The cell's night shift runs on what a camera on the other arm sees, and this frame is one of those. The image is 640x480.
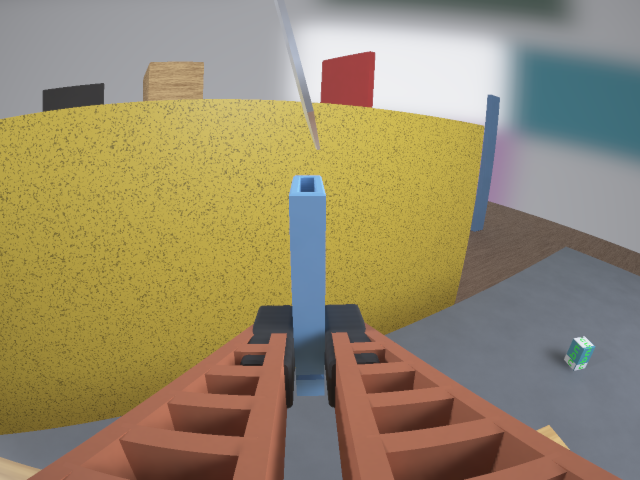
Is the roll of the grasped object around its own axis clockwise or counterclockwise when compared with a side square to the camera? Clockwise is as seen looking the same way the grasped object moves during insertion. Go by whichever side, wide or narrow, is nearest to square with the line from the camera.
Counterclockwise

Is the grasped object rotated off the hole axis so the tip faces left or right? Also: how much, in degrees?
14° right

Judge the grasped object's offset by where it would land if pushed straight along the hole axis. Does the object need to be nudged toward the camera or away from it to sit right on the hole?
Toward it

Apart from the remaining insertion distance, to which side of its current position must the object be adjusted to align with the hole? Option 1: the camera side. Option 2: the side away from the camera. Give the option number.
1
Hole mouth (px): (307, 183)
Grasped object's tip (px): (317, 149)
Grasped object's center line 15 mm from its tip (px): (300, 82)
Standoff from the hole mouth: 6.4 mm
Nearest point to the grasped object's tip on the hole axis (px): (307, 151)
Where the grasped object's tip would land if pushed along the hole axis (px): (317, 177)
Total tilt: 14°
